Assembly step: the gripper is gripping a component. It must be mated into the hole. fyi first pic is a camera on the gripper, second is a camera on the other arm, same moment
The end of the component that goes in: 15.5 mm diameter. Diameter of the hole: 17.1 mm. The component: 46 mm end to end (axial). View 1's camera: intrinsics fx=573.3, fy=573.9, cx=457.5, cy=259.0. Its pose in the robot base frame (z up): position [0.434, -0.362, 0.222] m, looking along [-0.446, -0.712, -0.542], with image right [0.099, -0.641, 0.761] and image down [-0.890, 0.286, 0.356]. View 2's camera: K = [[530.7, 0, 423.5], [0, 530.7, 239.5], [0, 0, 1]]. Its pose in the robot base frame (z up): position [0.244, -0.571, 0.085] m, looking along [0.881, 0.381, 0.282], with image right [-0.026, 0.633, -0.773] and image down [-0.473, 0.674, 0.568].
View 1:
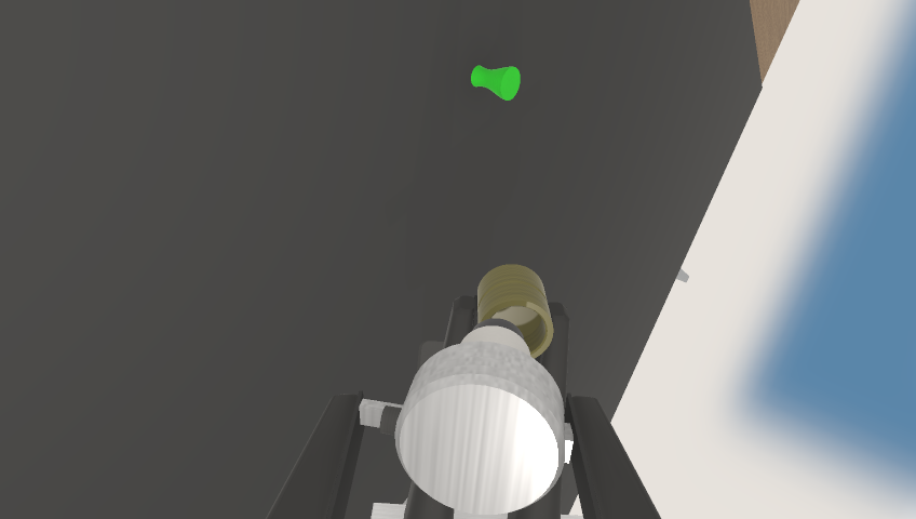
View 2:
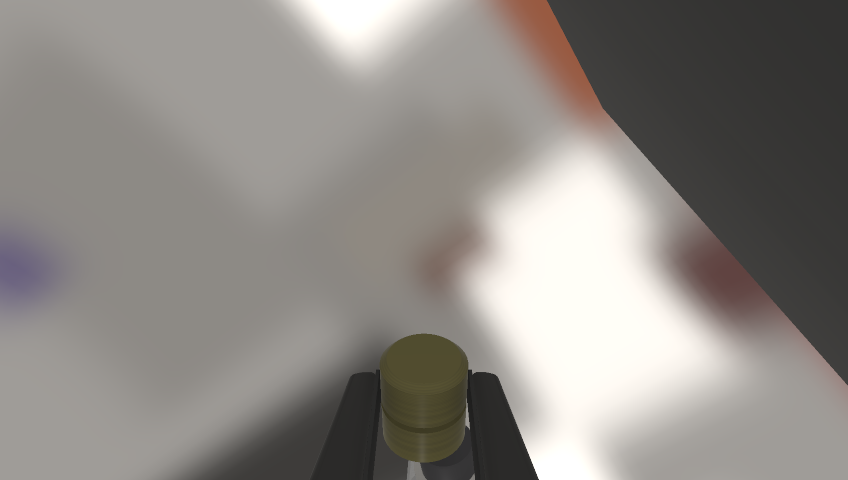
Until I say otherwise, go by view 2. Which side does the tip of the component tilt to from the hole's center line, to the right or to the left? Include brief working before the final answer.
Tip at [445, 441]
10 mm back along its center line: [449, 464]
If it were straight, that would be at [444, 467]
The difference has a component of 5.1 px to the right
At about 3.63 px/mm, that's 5.1 / 3.63 = 1.4 mm
Its back end leans asin(1.4 / 10) = 8° that way, so its tip points to the left
=> left
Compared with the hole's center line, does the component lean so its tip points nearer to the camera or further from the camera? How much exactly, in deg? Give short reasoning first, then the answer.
Tip at [445, 441]
10 mm back along its center line: [449, 464]
If it were straight, that would be at [444, 467]
The difference has a component of 2.5 px further from the camera
At about 3.08 px/mm, that's 2.5 / 3.08 = 0.8 mm
Its back end leans asin(0.8 / 10) = 5° that way, so its tip points nearer to the camera
=> nearer, 5°
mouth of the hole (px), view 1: [515, 332]
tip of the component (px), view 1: [497, 341]
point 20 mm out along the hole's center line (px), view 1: [521, 376]
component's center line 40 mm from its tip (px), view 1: [480, 433]
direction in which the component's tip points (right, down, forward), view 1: [0.15, -0.36, 0.92]
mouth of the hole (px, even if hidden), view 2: [424, 428]
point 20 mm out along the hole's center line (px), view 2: [424, 478]
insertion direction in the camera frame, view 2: [0.00, -0.88, -0.47]
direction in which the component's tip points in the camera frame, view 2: [-0.14, -0.83, -0.54]
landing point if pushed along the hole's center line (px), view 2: [445, 429]
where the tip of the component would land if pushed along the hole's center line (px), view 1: [496, 332]
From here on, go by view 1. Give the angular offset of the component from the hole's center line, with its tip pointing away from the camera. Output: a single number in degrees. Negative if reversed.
6
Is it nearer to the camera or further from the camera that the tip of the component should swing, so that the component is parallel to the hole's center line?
nearer
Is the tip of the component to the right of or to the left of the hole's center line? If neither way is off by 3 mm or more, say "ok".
left
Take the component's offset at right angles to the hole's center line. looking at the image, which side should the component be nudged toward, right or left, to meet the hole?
right
